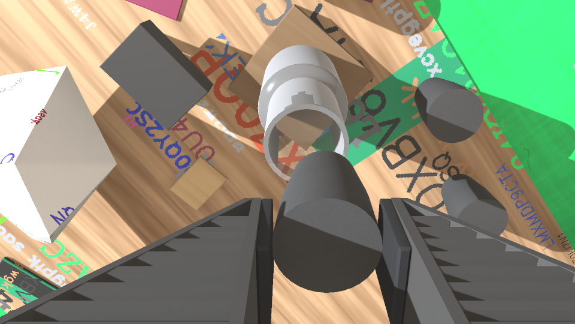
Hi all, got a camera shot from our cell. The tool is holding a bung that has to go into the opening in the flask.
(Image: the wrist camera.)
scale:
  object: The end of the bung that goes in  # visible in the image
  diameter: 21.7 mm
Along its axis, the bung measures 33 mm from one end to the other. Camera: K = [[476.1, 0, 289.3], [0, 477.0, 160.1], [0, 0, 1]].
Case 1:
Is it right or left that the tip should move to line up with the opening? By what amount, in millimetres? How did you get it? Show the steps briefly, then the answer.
Tip at [324, 180], opening at [306, 145]
Gap along the axis ≈ 13.6 mm
Pushed straight in, it lands at [321, 160]
Its miss has a component of 12.9 px right
Scale that way ≈ 3.38 px/mm
Offset = 12.9 / 3.38 = 3.8 mm
Final answer: left, 3.8 mm

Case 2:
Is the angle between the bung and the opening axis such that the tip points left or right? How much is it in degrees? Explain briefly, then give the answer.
Tip at [324, 180]
30 mm back along its center line: [326, 240]
If it were straight, that would be at [333, 239]
The difference has a component of 7.2 px left
At about 4.69 px/mm, that's 7.2 / 4.69 = 1.5 mm
Its tail end leans asin(1.5 / 30) = 3° that way, so its tip points right
Final answer: right, 3°

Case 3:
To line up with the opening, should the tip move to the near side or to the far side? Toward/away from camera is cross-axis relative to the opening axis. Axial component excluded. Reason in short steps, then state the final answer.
Tip at [324, 180], opening at [306, 145]
Gap along the axis ≈ 13.6 mm
Pushed straight in, it lands at [321, 160]
Its miss has a component of 17.0 px to the far side
Scale that way ≈ 3.14 px/mm
Offset = 17.0 / 3.14 = 5.4 mm
Final answer: near side
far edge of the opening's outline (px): [310, 179]
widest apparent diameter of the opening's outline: 76 px
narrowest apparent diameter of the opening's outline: 70 px
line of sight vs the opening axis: 21°
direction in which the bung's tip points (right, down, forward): [0.05, -0.39, 0.92]
